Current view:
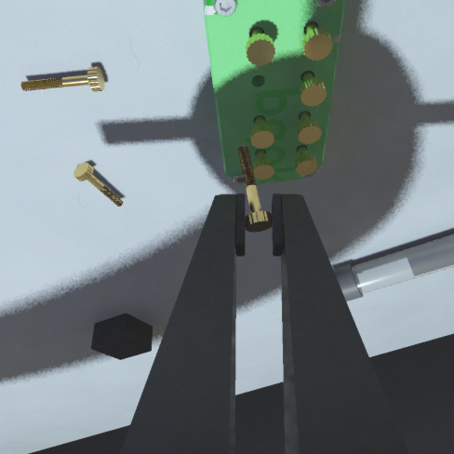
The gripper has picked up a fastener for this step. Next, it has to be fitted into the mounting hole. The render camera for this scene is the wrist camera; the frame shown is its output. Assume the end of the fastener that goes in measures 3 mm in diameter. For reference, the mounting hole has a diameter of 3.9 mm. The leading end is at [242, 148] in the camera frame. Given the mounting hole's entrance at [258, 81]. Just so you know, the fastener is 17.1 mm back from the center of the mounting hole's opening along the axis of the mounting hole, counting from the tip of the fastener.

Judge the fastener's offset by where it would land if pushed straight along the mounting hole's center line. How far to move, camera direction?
8.6 mm toward the camera.
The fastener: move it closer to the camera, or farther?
Closer
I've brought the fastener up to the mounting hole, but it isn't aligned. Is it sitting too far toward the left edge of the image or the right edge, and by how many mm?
The left edge, 7.1 mm
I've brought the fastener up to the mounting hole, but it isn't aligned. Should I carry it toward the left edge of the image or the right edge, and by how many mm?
The right edge, 7.1 mm
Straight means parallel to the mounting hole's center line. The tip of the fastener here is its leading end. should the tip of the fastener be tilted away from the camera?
yes
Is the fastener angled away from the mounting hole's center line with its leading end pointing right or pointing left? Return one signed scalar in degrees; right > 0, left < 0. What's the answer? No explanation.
-4
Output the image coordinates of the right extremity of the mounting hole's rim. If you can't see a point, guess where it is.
[265, 80]
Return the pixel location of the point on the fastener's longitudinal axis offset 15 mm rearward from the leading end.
[253, 196]
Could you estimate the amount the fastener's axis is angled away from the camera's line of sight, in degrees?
58
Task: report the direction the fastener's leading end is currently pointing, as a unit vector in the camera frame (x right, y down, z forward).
[-0.18, -0.89, 0.41]
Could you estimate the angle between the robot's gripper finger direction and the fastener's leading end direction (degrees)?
11
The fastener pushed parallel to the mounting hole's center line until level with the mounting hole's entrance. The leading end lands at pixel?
[238, 109]
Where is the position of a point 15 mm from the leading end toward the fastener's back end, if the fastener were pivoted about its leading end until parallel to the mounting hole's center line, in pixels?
[247, 188]
